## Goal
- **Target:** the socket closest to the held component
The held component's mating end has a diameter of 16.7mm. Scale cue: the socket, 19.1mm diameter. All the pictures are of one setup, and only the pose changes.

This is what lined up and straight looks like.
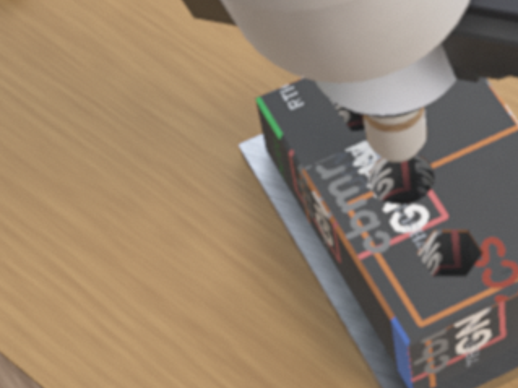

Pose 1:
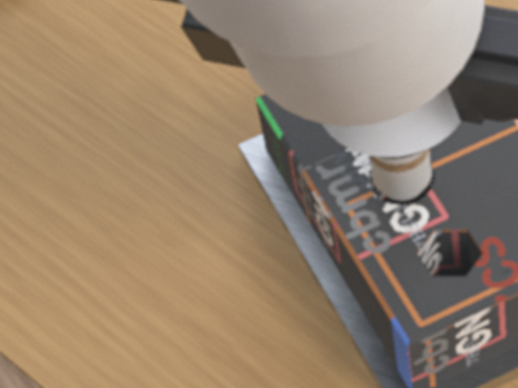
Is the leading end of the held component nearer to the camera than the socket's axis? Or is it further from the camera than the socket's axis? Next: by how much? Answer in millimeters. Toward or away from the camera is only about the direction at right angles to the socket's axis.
nearer, 3 mm
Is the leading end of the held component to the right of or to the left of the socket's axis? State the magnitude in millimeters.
0 mm
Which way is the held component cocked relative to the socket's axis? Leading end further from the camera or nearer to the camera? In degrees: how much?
0°
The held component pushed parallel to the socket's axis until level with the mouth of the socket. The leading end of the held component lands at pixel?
(403, 187)

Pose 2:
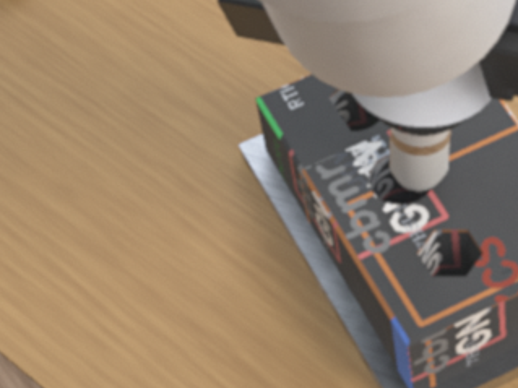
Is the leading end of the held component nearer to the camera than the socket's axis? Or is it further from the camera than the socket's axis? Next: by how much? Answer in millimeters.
nearer, 1 mm
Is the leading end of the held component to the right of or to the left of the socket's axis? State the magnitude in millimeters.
right, 5 mm
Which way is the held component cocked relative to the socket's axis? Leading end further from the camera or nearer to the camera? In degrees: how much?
nearer, 7°
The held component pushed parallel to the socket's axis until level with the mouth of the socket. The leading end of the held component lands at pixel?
(419, 180)
